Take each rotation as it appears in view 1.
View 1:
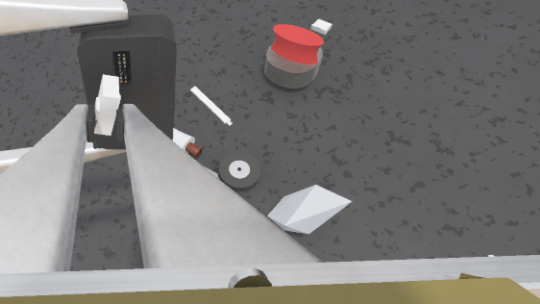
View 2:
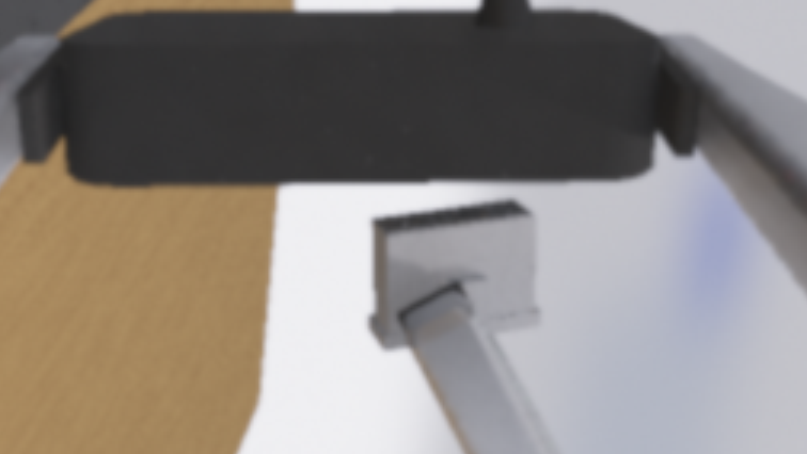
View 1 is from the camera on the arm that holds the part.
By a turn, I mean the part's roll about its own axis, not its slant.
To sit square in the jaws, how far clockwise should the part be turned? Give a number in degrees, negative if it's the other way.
-10.8
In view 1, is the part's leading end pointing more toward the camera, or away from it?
Away
